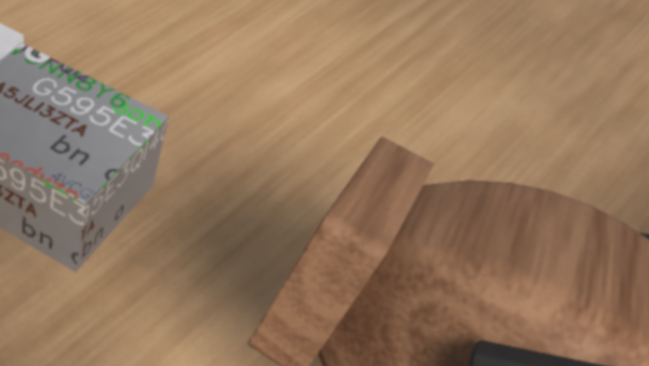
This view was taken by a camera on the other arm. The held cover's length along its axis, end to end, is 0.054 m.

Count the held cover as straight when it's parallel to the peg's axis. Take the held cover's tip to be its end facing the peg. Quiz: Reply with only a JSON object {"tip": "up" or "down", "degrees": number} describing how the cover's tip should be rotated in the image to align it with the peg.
{"tip": "down", "degrees": 3}
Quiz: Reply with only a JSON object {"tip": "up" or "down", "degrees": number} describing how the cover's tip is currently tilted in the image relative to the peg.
{"tip": "up", "degrees": 3}
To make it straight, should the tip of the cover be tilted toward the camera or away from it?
The tip should be tilted 3° away from the camera.
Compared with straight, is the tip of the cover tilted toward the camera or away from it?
The tip is tilted 3° toward the camera.
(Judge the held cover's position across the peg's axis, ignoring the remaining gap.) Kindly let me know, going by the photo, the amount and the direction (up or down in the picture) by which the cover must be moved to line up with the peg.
Down, 8.2 mm
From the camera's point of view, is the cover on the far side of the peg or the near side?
The far side
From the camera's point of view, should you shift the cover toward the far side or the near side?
The near side
